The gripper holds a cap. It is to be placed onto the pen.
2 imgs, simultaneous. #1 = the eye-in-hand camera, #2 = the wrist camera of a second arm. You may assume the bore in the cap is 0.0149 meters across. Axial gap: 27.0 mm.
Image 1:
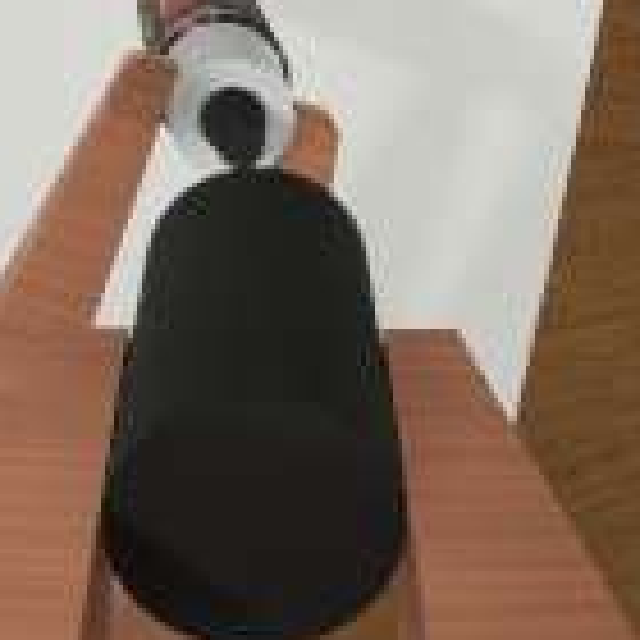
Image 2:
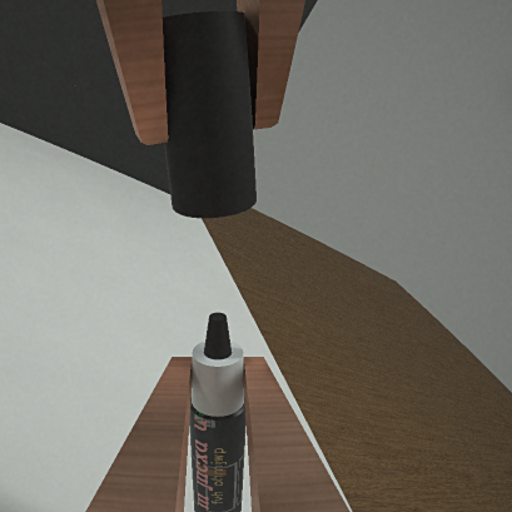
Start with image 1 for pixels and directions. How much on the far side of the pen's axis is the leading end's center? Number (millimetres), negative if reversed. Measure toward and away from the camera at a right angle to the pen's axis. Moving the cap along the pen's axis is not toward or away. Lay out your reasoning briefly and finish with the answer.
Image 1: leading end at [256, 269], pen at [242, 147]
Image 2: leading end at [214, 203], pen at [217, 316]
Let g be the gap along the axis, d the offset away from image 1's camera, and s the offset to the right in image 1
s ≈ -1.9 mm
In image 1 it looks 9.3 mm out along the axis: 0.29 g + 0.96 d + 0.02 s = 9.3
In image 2 it looks 22.6 mm out along the axis: 0.88 g - 0.38 d + 0.28 s = 22.6
Solving: g = 27.0 mm, d = 1.6 mm
Answer: 1.6
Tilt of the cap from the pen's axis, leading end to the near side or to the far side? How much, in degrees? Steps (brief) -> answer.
Leading end at [256, 269]
30 mm back along its center line: [254, 467]
If it were straight, that would be at [307, 442]
The difference has a component of 9.9 px to the far side
At about 14.61 px/mm, that's 9.9 / 14.61 = 0.7 mm
Its back end leans asin(0.7 / 30) = 1° that way, so its leading end points to the near side
Answer: 1° to the near side
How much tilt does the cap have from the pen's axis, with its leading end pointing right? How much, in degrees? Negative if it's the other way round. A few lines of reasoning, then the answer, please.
Leading end at [256, 269]
30 mm back along its center line: [254, 467]
If it were straight, that would be at [307, 442]
The difference has a component of 58.0 px left
At about 16.7 px/mm, that's 58.0 / 16.7 = 3.5 mm
Its back end leans asin(3.5 / 30) = 7° that way, so its leading end points right
Answer: 7
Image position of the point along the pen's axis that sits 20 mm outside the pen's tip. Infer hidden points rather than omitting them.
[265, 216]
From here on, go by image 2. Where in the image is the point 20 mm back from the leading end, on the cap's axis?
[205, 105]
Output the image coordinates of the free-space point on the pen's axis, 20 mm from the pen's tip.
[217, 233]
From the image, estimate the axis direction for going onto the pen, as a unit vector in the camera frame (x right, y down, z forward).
[0.00, 0.92, 0.39]
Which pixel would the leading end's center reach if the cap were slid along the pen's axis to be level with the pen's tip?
[214, 321]
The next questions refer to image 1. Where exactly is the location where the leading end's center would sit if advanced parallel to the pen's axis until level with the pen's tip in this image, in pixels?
[226, 168]
